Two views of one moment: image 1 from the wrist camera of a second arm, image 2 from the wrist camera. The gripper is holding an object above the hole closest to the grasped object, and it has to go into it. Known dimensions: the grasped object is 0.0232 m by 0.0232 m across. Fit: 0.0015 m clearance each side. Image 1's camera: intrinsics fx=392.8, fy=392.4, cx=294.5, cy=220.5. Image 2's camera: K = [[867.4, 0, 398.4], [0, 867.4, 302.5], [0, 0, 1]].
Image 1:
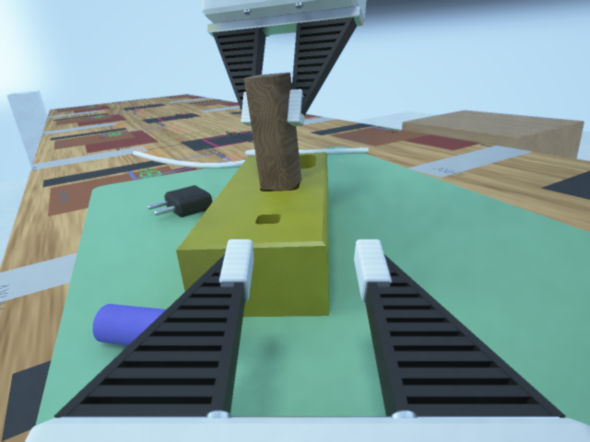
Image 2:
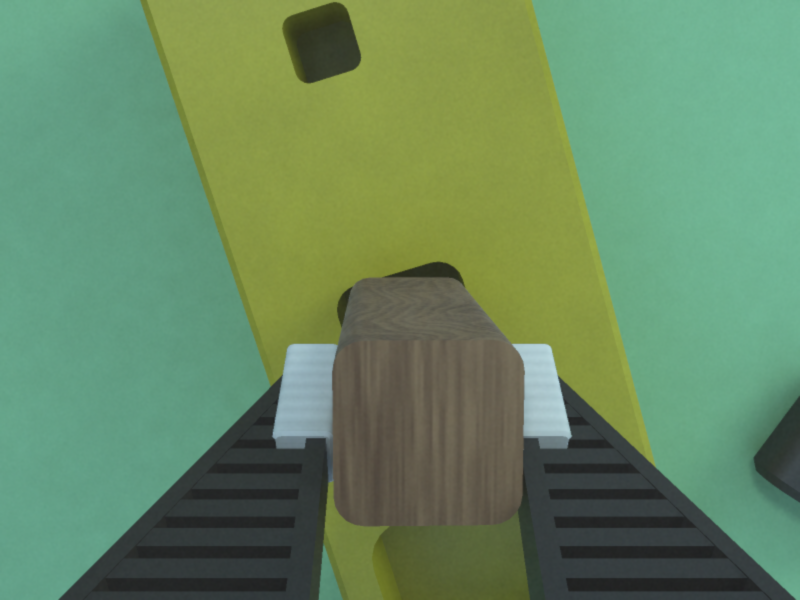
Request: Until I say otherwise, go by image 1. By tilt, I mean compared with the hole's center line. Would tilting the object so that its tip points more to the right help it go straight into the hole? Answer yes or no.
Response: no
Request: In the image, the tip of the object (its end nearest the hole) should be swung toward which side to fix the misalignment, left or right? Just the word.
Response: left
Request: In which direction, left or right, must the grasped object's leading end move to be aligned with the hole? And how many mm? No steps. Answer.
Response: Left, 1 mm
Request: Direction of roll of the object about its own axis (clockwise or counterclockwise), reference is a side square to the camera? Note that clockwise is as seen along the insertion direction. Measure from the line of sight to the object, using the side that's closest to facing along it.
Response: Clockwise
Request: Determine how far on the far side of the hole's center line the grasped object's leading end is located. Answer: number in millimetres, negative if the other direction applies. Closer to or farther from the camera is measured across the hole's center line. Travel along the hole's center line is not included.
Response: -1
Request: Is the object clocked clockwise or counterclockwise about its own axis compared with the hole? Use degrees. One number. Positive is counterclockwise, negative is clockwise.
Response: -16.9
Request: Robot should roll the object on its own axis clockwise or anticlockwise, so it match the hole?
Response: anticlockwise
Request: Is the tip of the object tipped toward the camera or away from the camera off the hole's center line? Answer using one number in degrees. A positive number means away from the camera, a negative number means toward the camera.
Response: 0.9
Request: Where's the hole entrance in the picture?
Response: (280,184)
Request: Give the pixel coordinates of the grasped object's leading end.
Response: (281,183)
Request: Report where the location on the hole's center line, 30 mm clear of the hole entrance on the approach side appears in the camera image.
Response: (276,140)
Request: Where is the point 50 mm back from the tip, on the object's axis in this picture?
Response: (271,107)
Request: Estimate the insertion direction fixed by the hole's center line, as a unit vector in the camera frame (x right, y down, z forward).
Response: [0.07, 0.92, 0.39]
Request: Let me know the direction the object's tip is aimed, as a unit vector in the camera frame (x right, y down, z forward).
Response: [0.11, 0.91, 0.41]
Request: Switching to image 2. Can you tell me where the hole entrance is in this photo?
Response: (411,335)
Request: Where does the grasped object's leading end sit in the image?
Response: (408,335)
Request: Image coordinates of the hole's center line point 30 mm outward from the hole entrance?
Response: (414,372)
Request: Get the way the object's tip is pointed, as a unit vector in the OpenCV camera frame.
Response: [-0.03, -0.14, 0.99]
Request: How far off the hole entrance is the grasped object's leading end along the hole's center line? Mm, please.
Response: 1 mm
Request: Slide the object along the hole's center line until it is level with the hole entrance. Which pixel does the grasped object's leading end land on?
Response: (408,334)
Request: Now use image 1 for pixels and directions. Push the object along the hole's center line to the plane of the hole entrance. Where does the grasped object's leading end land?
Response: (281,184)
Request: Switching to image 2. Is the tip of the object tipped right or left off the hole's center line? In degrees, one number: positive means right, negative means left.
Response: -1.4
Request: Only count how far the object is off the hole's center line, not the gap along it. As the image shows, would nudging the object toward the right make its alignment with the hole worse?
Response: No
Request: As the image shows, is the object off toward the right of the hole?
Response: No
